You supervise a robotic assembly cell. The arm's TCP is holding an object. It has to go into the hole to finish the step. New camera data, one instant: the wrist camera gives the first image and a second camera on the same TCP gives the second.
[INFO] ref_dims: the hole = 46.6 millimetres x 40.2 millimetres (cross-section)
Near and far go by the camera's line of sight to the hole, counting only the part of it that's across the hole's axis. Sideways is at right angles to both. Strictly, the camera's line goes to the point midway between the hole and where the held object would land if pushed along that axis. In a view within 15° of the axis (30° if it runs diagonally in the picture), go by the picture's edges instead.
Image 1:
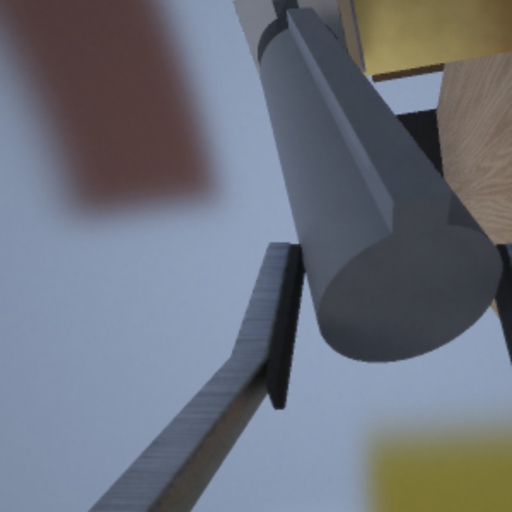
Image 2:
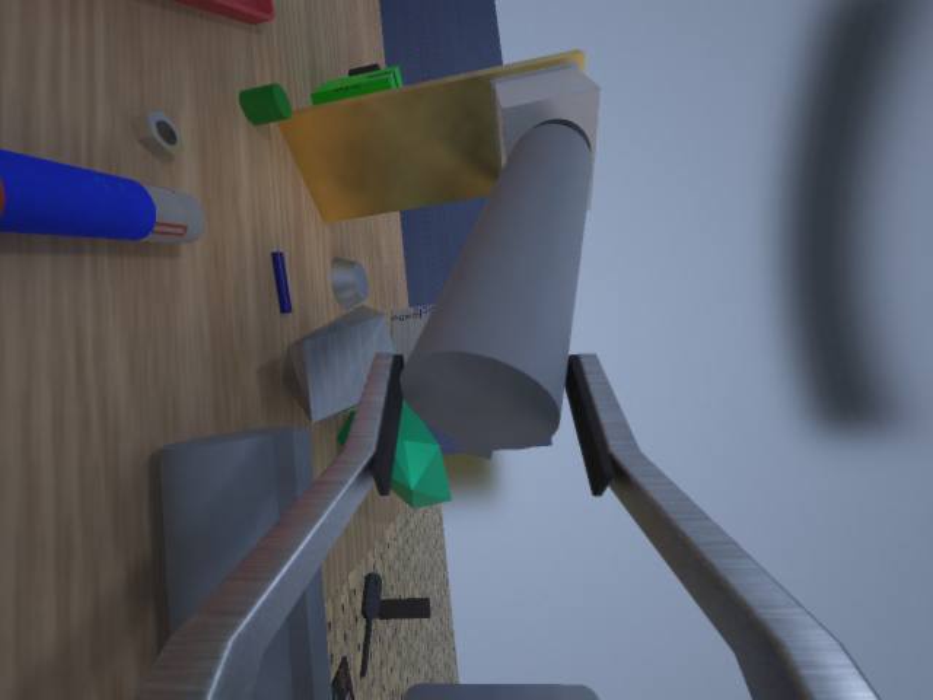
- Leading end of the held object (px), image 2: (548, 170)
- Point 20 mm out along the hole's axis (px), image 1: (295, 78)
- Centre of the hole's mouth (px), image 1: (301, 60)
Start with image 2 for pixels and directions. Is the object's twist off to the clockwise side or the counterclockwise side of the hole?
clockwise
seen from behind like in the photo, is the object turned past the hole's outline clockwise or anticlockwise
clockwise
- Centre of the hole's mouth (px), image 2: (550, 164)
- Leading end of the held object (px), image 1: (306, 74)
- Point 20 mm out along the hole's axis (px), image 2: (557, 179)
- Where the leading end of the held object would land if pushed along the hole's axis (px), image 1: (309, 63)
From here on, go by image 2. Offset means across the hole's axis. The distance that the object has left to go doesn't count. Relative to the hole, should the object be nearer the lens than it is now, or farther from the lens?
Farther
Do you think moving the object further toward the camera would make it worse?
Yes
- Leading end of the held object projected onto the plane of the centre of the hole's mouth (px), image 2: (544, 161)
